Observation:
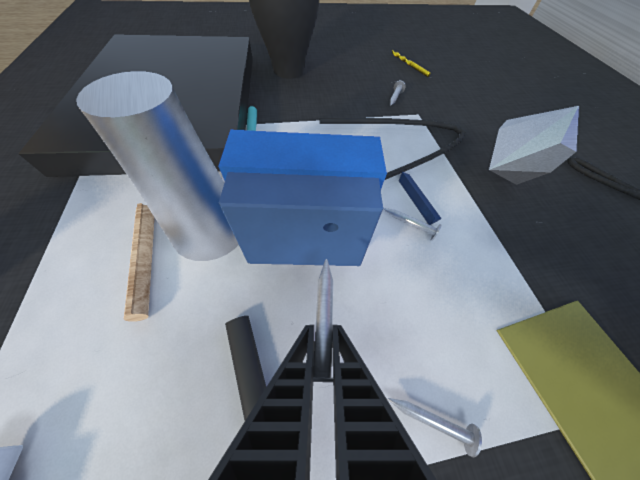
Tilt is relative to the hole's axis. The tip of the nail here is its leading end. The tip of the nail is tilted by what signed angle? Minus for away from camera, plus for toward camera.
+5°

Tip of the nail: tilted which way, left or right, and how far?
2° to the right

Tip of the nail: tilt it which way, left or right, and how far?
2° to the left

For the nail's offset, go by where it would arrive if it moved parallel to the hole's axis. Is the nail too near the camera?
Yes

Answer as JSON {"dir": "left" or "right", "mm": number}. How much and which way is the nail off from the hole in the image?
{"dir": "left", "mm": 1.8}
